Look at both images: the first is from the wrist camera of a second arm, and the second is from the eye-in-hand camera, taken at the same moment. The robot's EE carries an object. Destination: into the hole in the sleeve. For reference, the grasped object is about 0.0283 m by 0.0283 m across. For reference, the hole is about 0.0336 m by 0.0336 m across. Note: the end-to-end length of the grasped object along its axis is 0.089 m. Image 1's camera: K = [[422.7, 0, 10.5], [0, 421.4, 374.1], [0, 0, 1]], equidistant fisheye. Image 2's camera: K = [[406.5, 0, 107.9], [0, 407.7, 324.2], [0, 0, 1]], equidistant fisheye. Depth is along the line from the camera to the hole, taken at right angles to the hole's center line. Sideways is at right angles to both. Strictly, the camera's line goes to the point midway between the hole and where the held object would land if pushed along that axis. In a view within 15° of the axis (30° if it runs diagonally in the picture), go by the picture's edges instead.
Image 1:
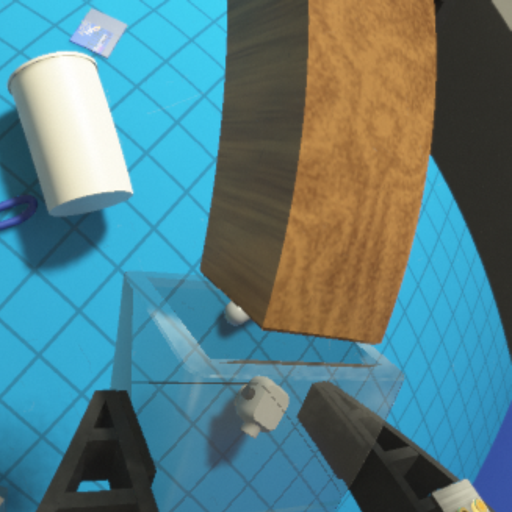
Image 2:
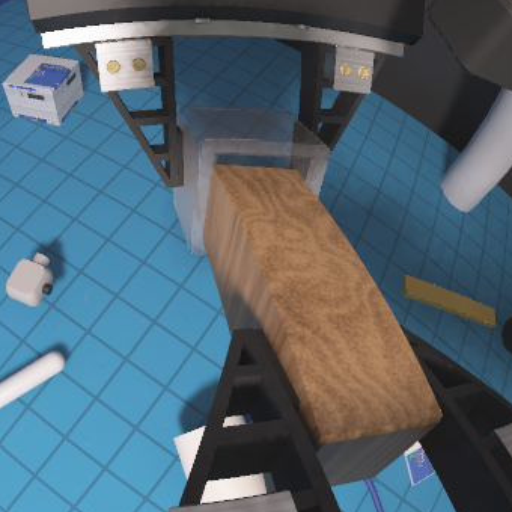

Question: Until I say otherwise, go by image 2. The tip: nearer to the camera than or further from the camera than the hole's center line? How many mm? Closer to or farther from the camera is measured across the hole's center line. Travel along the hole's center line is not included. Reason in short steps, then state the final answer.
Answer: Image 2: tip at (247, 203), hole at (259, 202)
Image 1: tip at (287, 307), hole at (258, 314)
Let g be the gap along the axis, d the offset away from image 2's camera, and s the offset to the right in image 2
s ≈ -3.8 mm
In image 2 it looks -1.9 mm out along the axis: 0.62 g + 0.78 d + 0.02 s = -1.9
In image 1 it looks 3.0 mm out along the axis: 0.95 g + 0.1 d - 0.29 s = 3.0
Solving: g = 2.4 mm, d = -4.3 mm
Answer: 4.3 mm nearer
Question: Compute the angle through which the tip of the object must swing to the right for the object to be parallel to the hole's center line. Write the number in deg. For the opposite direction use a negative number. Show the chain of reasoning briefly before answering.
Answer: Tip at (247, 203)
50 mm back along its center line: (300, 314)
If it were straight, that would be at (307, 313)
The difference has a component of 6.4 px to the left
At about 3.95 px/mm, that's 6.4 / 3.95 = 1.6 mm
Its tail end leans asin(1.6 / 50) = 2° that way, so its tip points to the right
Answer: -2
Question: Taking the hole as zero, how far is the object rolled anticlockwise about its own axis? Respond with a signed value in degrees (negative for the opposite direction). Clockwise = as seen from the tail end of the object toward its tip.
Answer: -1
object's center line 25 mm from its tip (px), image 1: (316, 179)
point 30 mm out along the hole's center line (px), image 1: (285, 156)
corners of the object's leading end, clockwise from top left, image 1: (203, 275), (302, 291), (373, 345), (262, 330)
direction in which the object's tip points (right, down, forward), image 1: [-0.04, 0.86, 0.52]
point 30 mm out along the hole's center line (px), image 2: (293, 258)
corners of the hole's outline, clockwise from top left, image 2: (219, 156), (313, 161), (291, 240), (207, 242)
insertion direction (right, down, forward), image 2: [-0.06, -0.75, 0.66]
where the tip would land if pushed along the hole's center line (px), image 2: (245, 199)
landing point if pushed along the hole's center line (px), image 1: (284, 318)
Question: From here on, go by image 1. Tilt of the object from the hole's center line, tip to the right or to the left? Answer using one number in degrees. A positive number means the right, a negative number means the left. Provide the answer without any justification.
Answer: -2
